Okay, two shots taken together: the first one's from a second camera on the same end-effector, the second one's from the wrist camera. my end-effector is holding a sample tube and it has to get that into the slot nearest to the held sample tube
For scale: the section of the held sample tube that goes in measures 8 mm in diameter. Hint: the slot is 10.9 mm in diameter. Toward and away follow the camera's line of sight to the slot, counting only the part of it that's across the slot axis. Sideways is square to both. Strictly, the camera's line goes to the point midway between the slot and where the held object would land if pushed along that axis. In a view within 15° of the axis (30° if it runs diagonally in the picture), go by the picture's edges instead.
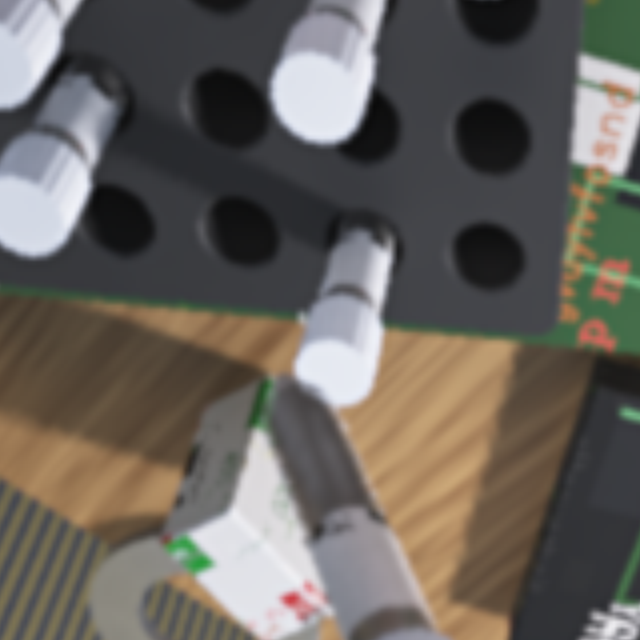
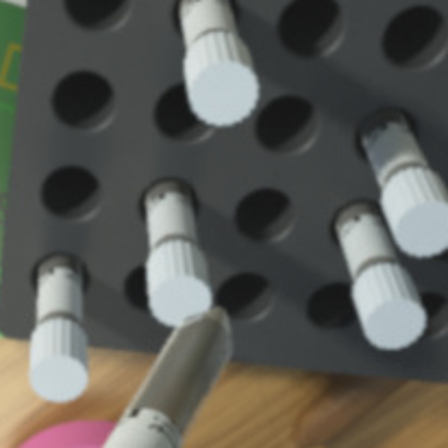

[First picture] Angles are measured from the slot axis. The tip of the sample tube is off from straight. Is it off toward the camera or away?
away
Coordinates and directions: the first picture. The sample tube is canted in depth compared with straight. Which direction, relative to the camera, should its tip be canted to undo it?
Toward the camera
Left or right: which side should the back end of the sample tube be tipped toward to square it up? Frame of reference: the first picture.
Left
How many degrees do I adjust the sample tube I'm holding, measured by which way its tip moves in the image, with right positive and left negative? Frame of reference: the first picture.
20°
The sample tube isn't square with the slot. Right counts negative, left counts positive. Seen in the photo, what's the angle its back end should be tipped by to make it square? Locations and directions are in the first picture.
20°
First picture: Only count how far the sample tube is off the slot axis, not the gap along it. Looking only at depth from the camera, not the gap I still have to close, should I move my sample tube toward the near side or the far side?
Toward the far side.
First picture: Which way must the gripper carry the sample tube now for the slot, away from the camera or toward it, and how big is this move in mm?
Away from the camera, 1 mm.
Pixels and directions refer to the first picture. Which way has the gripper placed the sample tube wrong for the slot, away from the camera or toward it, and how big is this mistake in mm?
Toward the camera, 1 mm.
